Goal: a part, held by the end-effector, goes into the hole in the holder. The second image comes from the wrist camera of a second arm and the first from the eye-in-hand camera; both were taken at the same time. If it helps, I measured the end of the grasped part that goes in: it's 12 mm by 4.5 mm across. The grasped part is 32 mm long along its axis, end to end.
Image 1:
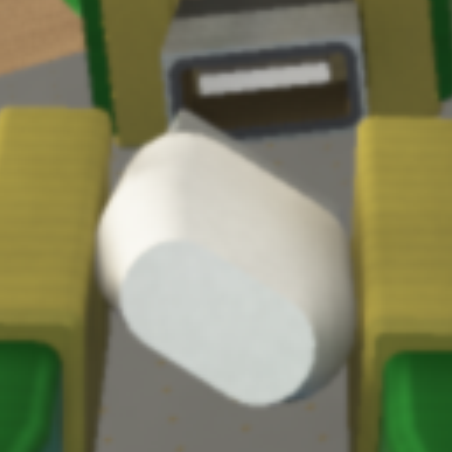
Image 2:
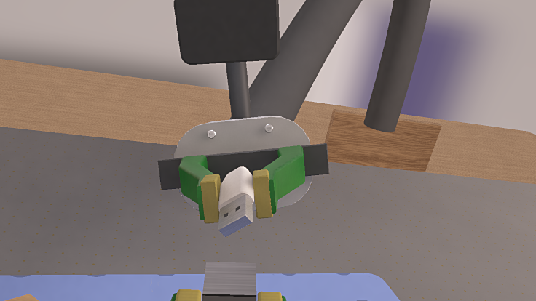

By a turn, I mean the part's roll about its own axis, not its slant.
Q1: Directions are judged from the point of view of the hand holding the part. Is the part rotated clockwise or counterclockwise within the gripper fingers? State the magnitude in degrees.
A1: clockwise, 30°

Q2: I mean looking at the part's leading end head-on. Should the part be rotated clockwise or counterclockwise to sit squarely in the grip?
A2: clockwise
